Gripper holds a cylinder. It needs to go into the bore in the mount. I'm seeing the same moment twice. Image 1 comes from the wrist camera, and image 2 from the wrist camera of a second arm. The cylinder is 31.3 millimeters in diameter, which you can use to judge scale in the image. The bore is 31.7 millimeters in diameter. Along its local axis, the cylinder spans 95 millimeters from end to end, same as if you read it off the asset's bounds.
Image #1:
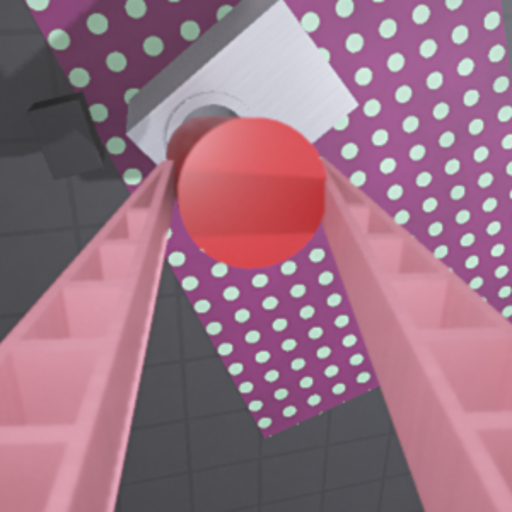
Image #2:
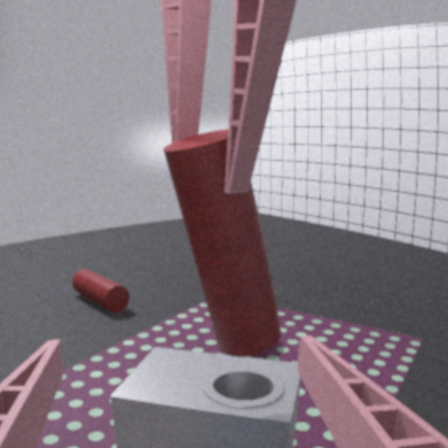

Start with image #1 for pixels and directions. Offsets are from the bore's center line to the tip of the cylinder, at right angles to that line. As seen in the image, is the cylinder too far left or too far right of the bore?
Too far left
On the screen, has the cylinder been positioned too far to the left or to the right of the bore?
It has been positioned too far to the left.
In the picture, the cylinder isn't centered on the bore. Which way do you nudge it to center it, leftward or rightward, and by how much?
Rightward, 5.5 mm
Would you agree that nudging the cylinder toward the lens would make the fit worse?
Yes
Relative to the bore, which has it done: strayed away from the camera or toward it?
toward
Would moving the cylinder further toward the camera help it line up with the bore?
No
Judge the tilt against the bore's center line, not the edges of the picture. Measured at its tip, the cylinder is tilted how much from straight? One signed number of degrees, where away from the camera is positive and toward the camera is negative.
+16°
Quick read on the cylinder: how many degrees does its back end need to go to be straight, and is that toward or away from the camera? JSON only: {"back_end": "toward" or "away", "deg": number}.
{"back_end": "away", "deg": 16}
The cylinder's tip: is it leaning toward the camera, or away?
away
